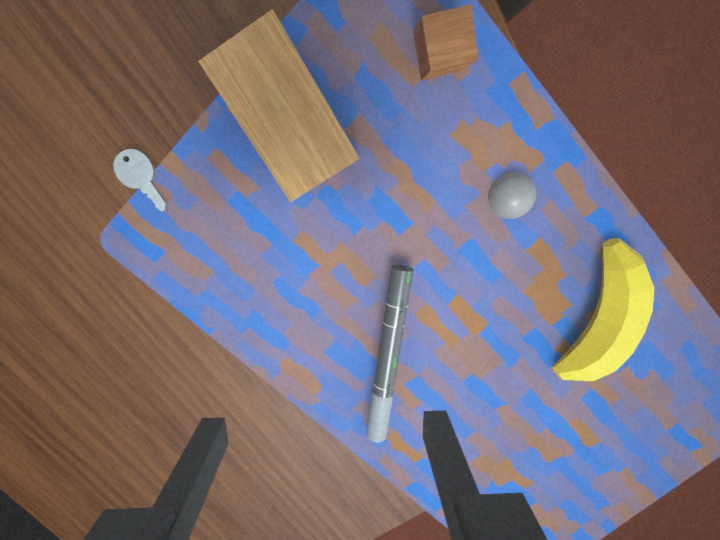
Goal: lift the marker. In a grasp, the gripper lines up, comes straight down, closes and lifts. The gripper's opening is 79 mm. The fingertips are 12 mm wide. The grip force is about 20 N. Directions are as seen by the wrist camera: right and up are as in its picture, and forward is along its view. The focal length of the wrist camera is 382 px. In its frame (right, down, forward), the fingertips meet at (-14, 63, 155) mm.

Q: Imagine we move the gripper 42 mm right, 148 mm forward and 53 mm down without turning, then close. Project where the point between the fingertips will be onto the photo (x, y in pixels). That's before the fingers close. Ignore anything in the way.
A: (395, 416)

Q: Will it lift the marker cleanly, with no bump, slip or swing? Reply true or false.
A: true

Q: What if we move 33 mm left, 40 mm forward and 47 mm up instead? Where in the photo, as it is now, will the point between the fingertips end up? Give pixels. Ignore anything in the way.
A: (268, 302)

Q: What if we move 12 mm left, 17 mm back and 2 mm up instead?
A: (287, 440)

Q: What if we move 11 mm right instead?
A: (354, 426)

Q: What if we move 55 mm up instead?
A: (325, 291)

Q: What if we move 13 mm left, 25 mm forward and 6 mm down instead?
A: (302, 417)

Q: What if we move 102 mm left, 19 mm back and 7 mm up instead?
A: (35, 428)

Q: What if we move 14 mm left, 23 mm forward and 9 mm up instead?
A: (300, 386)

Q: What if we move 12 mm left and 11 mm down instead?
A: (297, 454)
